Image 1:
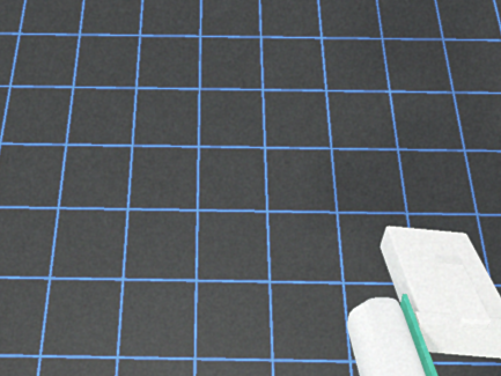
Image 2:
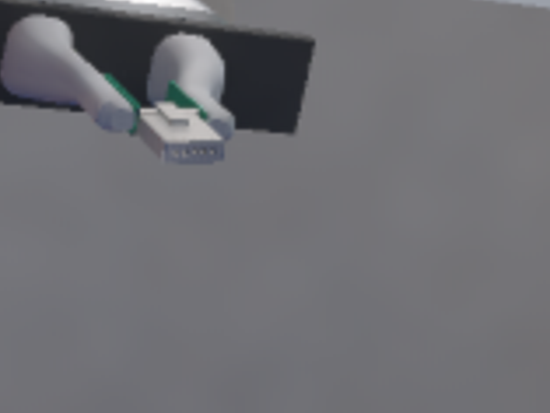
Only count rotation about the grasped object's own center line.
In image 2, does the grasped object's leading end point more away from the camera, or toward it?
toward
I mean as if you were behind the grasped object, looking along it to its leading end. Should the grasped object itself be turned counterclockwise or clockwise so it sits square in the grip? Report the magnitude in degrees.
7° counterclockwise
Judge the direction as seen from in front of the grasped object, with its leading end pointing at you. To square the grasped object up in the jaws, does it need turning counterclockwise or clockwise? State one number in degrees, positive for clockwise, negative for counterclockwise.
7
